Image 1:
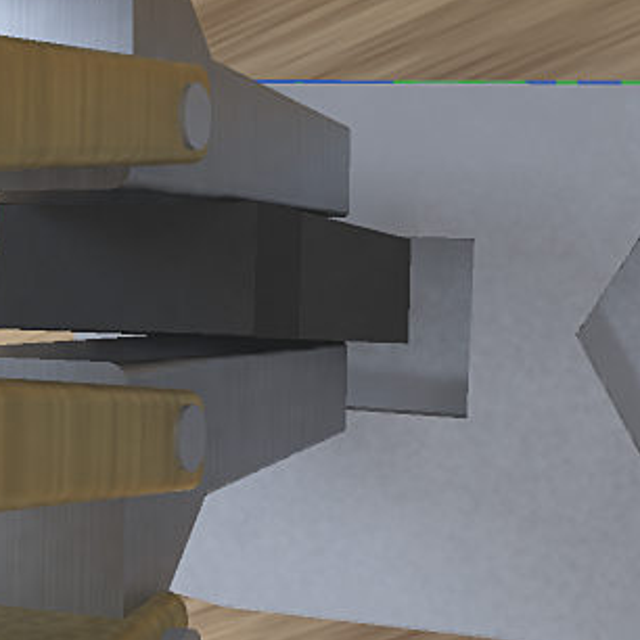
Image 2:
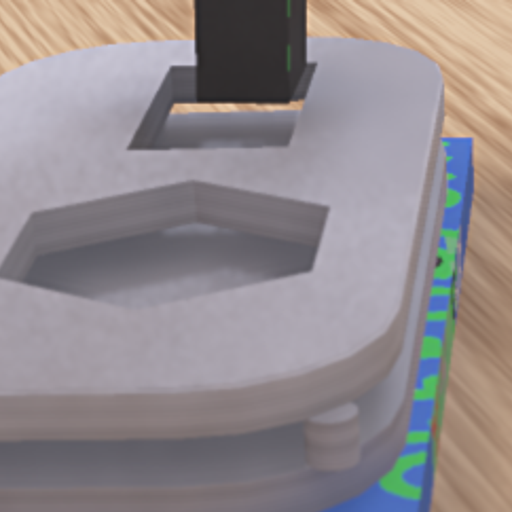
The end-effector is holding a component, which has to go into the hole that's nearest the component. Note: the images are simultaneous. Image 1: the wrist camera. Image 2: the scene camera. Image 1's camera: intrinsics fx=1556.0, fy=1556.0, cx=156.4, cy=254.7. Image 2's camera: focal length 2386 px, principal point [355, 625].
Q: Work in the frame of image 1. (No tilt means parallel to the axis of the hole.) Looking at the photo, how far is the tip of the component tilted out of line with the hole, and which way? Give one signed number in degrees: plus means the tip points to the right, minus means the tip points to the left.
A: 7°

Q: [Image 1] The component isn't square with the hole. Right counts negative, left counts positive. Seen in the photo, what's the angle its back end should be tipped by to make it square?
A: -7°

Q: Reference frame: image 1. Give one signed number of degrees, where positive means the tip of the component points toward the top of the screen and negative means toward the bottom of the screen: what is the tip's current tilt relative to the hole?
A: -3

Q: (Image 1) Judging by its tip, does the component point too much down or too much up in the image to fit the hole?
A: down

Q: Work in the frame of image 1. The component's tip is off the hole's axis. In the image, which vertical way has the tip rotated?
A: Down

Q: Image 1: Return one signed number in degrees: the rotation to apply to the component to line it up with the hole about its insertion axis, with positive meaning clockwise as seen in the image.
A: 2

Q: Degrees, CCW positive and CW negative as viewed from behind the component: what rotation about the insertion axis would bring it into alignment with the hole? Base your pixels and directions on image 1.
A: -2°

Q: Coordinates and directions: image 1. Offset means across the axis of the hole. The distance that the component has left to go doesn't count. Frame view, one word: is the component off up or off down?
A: up

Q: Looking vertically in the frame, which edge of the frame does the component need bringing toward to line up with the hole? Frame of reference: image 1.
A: The bottom edge

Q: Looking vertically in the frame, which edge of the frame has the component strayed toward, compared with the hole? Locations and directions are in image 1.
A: The top edge

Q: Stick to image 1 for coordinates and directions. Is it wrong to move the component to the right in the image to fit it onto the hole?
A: No
